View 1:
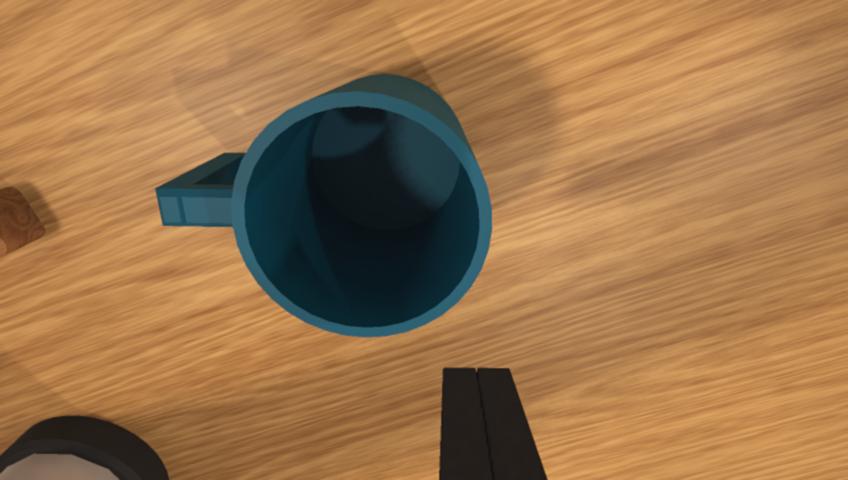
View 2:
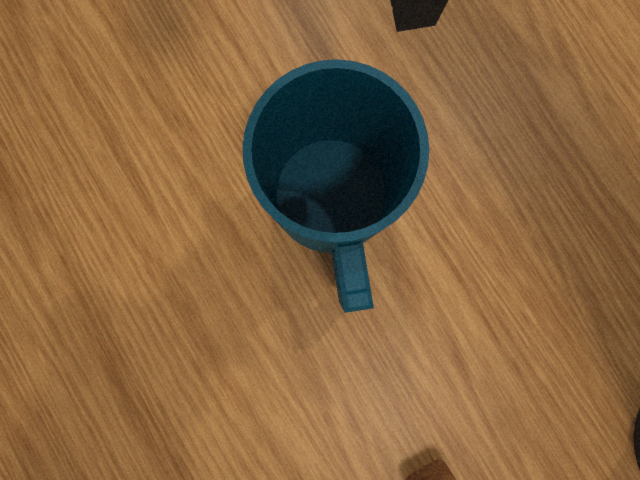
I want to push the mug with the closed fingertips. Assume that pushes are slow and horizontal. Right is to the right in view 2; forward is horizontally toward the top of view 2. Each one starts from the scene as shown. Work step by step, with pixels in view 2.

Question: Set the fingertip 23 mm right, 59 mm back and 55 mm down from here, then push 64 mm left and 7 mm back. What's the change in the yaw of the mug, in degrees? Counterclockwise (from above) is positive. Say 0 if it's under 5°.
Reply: Center of mass: (334, 191)
Path: (437, 221) to (289, 238)
Looking along the push, its line passes 24 mm left of the center of mass.
Pushing on the left turns it clockwise.
Answer: -39

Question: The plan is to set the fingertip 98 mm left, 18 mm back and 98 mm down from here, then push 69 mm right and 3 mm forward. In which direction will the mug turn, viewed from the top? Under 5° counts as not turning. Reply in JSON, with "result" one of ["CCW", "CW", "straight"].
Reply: Center of mass: (334, 191)
Path: (193, 158) to (317, 152)
Looking along the push, its line passes 26 mm left of the center of mass.
Pushing on the left turns it clockwise.
Answer: {"result": "CW"}

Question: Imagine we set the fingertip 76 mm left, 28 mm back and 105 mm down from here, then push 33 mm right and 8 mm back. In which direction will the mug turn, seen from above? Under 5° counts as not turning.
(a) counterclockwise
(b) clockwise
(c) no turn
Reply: Center of mass: (334, 191)
Path: (236, 180) to (293, 194)
Looking along the push, its line passes 2 mm right of the center of mass.
That leaves almost no lever to turn it.
Answer: c
